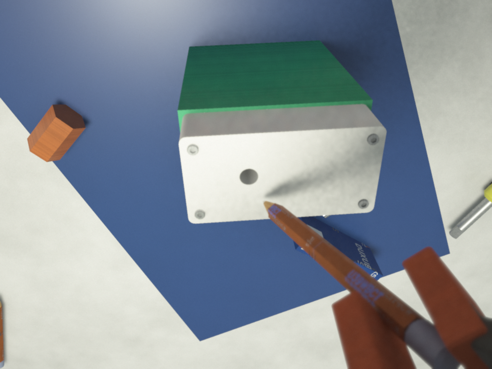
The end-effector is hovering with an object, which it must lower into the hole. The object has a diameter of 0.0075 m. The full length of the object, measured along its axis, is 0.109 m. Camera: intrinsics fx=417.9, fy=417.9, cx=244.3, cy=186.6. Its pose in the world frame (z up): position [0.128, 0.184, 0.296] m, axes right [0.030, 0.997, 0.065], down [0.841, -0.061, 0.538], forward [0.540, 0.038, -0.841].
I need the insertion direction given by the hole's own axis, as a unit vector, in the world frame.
[0.00, 0.00, -1.00]

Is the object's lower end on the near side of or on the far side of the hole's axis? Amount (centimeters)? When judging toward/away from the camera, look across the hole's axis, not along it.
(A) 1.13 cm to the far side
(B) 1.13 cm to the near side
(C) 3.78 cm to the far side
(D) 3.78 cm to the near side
A

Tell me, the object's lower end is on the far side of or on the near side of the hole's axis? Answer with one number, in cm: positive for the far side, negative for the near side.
1.13

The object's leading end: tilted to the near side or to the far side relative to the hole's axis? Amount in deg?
13° to the far side

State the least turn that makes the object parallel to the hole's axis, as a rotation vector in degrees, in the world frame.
[16, 15, 0]

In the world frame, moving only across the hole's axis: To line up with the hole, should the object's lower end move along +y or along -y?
-y

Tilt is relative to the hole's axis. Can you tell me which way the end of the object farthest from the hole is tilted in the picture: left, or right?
Right

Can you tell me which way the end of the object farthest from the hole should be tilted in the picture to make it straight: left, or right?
Left
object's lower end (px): (262, 200)
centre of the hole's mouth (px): (248, 176)
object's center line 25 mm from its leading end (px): (286, 220)
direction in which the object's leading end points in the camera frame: [-0.32, -0.27, 0.91]
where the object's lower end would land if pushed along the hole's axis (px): (262, 196)
